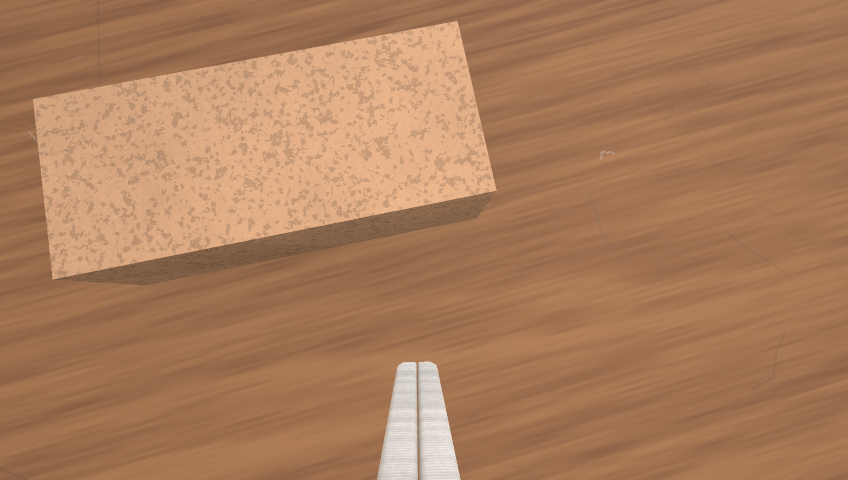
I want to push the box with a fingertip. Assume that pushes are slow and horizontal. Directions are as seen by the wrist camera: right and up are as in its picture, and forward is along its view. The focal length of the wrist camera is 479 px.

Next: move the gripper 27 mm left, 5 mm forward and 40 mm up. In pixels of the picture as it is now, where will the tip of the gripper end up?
[291, 185]

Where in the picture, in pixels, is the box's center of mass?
[285, 166]

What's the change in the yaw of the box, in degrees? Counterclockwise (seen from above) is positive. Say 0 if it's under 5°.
0

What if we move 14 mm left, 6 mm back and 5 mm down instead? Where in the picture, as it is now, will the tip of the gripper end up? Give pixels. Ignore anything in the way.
[342, 408]

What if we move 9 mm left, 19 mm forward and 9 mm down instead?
[383, 391]

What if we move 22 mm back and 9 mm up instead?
[415, 354]
